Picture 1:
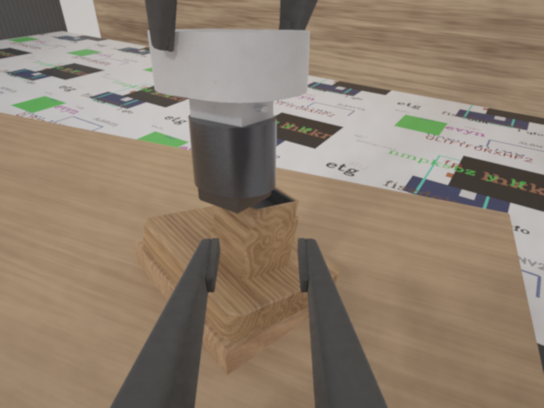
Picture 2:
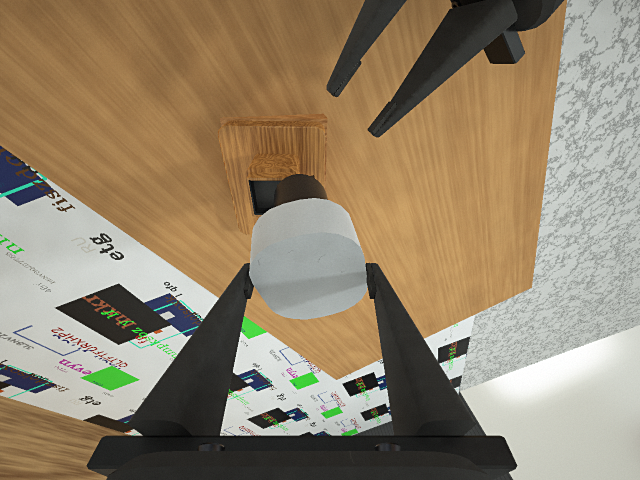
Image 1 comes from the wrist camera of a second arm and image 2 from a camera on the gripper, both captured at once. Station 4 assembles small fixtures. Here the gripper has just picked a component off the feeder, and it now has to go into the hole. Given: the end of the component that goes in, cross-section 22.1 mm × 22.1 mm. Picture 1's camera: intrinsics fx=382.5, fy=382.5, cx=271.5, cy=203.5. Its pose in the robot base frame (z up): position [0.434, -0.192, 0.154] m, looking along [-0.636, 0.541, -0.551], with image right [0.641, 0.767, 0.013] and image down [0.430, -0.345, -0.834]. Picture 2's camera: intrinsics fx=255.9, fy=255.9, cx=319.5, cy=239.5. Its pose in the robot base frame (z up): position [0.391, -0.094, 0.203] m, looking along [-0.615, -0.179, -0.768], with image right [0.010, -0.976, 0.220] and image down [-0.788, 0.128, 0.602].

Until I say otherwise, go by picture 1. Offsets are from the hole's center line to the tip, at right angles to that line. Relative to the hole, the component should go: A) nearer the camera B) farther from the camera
B
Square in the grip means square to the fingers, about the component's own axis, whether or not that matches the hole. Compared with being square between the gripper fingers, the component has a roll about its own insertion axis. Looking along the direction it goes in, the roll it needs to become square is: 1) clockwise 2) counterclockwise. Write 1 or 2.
1
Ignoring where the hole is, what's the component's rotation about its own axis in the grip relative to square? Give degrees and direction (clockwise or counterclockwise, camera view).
11.7° counterclockwise
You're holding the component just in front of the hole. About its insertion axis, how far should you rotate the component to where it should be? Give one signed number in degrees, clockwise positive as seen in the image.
+12.7°
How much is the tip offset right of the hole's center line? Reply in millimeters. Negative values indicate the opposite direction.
-10.8
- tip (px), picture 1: (235,198)
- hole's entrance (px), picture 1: (260,193)
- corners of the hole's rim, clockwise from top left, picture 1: (227,187), (263,181), (293,200), (256,208)
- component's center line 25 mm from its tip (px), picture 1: (233,142)
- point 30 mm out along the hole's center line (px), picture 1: (271,133)
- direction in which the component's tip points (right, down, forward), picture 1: [0.00, 0.90, 0.43]
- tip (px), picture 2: (300,194)
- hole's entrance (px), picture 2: (271,198)
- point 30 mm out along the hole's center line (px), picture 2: (262,226)
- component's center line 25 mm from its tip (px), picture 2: (304,220)
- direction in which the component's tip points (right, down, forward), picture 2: [-0.14, -0.70, 0.71]
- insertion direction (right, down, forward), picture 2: [0.00, -0.62, 0.79]
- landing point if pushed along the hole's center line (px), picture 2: (300,192)
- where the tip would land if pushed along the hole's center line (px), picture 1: (234,204)
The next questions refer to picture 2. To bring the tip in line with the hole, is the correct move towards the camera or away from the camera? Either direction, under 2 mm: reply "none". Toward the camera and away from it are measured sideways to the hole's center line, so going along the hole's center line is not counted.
away
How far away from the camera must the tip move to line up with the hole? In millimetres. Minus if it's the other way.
9.2
